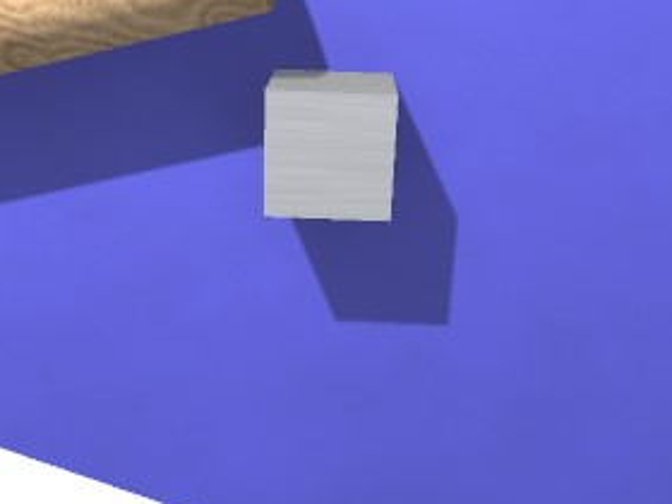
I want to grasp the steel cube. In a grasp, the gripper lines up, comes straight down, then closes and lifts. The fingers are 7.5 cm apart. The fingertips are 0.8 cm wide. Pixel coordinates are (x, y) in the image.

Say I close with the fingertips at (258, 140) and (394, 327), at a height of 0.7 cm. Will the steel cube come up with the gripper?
No.
